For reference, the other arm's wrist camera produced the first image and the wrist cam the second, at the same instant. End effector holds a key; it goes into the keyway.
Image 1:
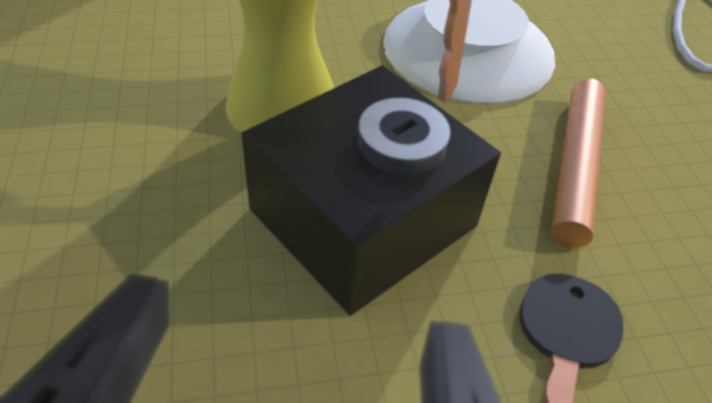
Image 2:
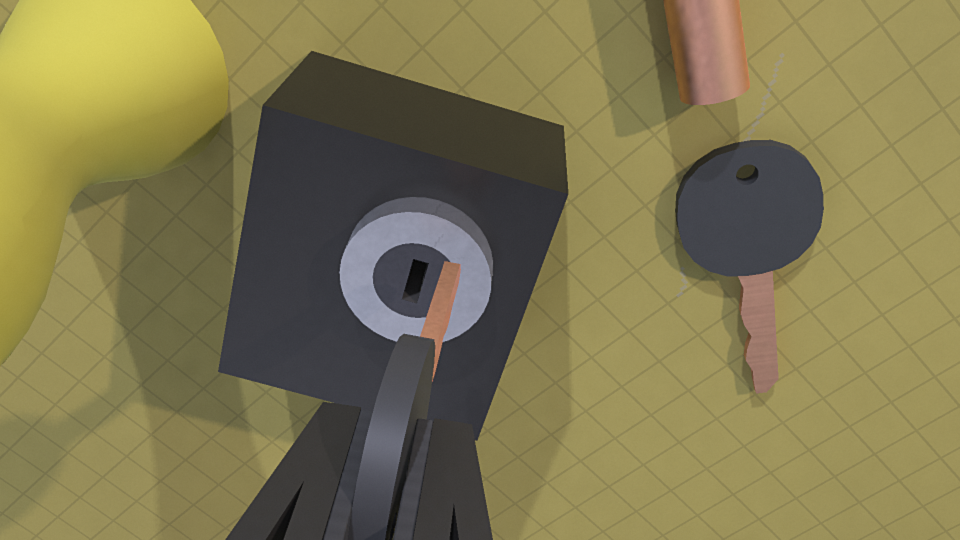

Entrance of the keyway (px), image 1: (404, 127)
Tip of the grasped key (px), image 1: (443, 99)
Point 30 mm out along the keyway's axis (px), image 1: (420, 25)
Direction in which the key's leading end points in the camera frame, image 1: [-0.02, 0.69, 0.72]
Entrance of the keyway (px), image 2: (415, 281)
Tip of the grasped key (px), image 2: (452, 275)
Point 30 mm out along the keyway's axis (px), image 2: (384, 399)
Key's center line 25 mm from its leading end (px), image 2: (421, 375)
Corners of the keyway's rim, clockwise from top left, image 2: (413, 258), (428, 263), (417, 303), (401, 299)
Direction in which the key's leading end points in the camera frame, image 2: [0.12, -0.47, 0.88]
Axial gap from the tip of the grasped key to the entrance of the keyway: 8.6 mm
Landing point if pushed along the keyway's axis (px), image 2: (457, 247)
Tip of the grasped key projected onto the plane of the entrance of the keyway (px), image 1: (438, 125)

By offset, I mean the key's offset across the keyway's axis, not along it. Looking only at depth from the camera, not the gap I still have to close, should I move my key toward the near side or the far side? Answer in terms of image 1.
Toward the near side.

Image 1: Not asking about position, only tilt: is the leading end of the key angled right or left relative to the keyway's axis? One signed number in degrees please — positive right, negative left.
2

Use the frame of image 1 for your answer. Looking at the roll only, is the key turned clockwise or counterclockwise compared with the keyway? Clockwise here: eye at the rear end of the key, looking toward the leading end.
Counterclockwise

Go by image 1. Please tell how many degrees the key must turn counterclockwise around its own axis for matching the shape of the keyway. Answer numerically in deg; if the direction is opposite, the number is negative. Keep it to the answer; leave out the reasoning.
-8

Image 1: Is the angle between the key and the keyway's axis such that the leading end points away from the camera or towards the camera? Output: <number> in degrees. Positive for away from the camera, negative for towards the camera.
-2

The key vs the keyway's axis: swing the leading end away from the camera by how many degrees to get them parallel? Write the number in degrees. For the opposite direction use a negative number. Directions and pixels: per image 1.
2
